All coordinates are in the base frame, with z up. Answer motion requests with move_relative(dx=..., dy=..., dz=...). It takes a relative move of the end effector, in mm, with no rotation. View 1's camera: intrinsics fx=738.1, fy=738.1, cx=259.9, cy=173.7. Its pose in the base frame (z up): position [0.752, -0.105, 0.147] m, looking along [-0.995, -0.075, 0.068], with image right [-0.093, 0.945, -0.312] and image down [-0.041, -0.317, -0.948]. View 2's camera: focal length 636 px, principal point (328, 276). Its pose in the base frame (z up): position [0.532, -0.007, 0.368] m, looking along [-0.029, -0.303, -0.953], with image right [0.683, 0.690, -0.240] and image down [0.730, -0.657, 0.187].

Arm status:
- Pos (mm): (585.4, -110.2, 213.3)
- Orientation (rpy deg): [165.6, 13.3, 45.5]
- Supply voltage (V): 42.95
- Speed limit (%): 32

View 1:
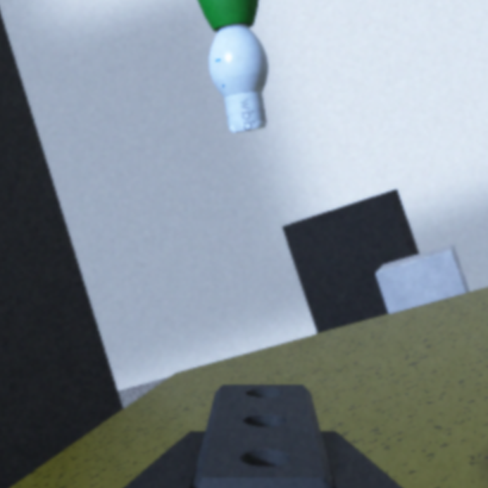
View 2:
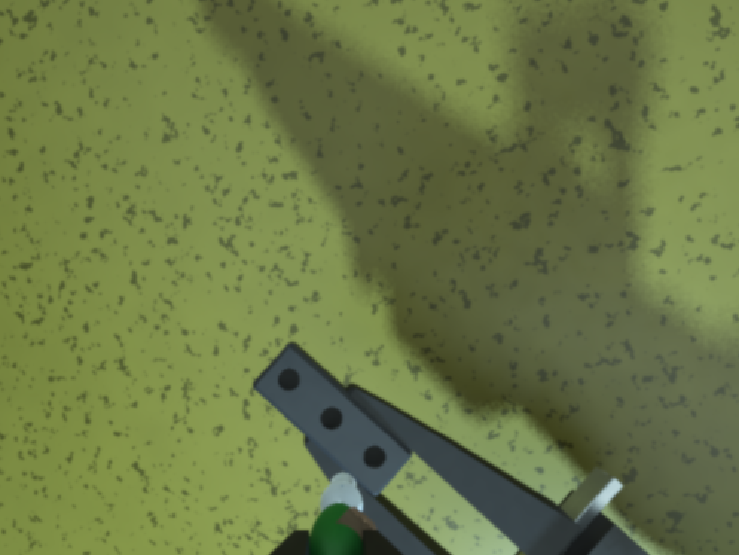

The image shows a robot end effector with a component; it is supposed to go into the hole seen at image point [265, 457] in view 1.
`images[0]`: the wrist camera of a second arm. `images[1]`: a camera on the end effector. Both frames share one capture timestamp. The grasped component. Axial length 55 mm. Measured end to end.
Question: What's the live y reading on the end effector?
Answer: -110.2 mm
